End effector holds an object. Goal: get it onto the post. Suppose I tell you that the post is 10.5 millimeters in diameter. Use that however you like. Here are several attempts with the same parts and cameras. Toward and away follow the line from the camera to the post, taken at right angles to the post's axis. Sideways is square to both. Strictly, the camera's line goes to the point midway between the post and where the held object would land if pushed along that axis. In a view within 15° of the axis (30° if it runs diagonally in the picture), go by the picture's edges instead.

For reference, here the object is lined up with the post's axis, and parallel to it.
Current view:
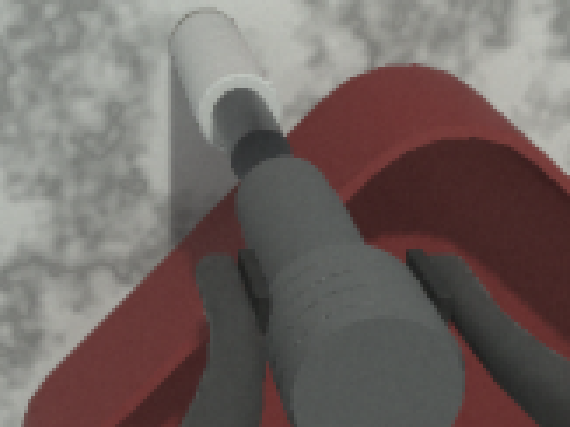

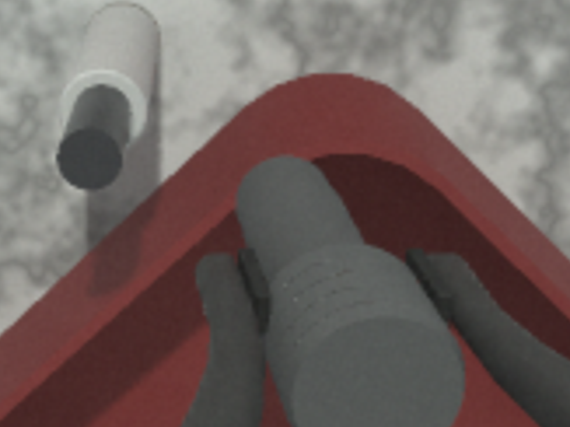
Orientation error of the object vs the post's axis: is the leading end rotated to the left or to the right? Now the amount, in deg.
Left, 8°

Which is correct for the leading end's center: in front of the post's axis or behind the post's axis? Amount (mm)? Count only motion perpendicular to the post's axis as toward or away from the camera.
Behind, 3.9 mm

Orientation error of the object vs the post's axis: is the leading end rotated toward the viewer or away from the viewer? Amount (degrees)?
0°

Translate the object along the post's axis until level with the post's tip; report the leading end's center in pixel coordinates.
(281, 196)
